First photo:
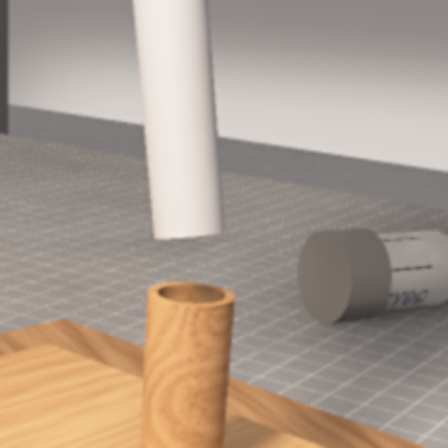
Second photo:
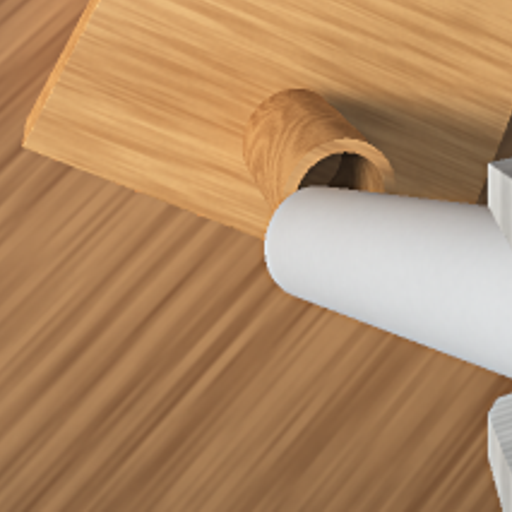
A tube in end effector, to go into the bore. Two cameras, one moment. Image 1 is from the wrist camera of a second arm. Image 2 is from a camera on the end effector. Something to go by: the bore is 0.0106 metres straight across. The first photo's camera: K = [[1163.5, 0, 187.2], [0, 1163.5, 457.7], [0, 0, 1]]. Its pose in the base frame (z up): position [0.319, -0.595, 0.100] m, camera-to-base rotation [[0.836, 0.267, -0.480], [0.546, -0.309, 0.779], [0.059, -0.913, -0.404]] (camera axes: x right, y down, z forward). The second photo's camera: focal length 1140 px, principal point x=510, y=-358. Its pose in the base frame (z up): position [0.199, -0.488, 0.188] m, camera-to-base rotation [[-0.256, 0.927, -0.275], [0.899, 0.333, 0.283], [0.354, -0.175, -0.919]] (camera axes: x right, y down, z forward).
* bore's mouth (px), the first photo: x=191, y=293
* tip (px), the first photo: x=189, y=234
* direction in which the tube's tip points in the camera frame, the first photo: [0.08, 0.97, 0.23]
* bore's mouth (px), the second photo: x=340, y=201
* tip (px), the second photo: x=313, y=240
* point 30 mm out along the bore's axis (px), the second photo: x=412, y=293
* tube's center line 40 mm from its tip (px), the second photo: x=486, y=282
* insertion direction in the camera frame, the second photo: [-0.35, 0.18, 0.92]
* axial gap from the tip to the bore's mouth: 10.2 mm
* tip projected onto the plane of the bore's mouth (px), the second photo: x=295, y=212
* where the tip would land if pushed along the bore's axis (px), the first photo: x=185, y=302
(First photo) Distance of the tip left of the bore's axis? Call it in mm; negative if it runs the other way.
0.8
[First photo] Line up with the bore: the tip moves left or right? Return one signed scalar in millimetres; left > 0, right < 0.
-0.8
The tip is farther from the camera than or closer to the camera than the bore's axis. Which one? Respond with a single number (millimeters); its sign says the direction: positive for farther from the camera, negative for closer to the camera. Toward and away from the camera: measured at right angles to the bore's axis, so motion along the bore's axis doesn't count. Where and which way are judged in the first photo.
-5.1
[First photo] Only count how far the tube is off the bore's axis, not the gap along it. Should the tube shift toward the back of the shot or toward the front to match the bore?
Toward the back
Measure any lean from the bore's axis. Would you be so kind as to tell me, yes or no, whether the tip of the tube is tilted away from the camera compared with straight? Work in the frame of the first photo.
No
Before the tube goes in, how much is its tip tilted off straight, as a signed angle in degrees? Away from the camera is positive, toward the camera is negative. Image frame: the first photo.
-10°
